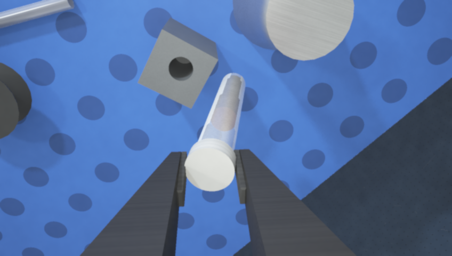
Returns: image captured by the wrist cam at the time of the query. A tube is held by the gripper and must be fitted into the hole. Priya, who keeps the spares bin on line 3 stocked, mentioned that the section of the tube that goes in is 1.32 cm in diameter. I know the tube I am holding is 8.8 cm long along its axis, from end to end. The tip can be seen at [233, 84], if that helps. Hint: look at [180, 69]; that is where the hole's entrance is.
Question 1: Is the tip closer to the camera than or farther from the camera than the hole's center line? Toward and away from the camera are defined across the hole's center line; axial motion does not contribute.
Farther
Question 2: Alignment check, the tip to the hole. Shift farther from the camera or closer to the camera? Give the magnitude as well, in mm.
Closer, 5 mm
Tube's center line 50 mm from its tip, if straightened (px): [243, 122]
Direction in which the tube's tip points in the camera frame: [0.11, -0.44, 0.89]
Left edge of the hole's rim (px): [168, 69]
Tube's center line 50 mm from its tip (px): [223, 120]
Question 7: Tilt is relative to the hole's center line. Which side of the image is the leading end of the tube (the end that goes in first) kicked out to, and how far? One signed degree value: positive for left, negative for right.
-10°
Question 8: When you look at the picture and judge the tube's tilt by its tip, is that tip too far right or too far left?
The tip is too far right.
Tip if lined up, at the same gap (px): [179, 75]
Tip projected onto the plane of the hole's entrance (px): [231, 77]
